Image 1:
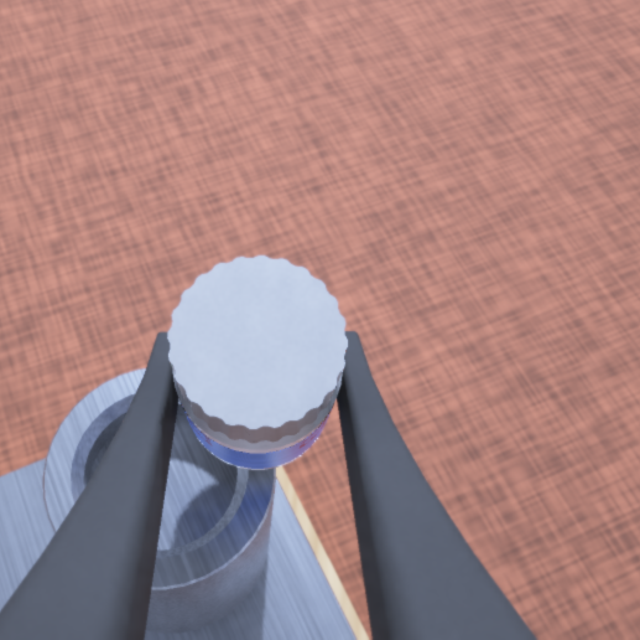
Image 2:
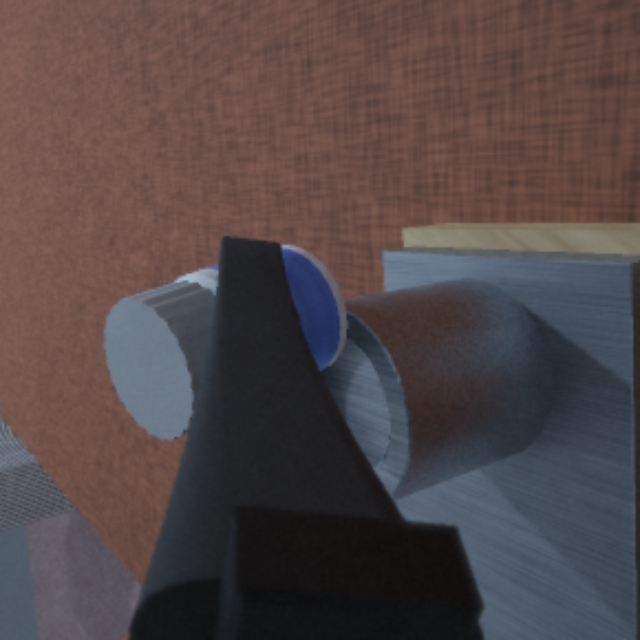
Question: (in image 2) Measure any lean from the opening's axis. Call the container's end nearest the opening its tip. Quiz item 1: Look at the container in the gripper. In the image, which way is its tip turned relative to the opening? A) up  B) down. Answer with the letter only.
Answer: A
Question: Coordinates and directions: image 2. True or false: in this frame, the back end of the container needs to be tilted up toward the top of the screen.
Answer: True
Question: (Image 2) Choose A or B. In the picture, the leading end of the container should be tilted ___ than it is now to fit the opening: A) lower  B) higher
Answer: A
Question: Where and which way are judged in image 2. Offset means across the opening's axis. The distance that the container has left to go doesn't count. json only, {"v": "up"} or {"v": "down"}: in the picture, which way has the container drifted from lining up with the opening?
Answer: {"v": "up"}
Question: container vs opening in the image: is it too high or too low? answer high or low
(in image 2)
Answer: high
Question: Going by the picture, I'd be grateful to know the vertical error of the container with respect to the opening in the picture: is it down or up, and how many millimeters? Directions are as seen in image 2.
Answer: Up, 21 mm
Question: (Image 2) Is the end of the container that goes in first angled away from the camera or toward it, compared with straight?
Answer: away
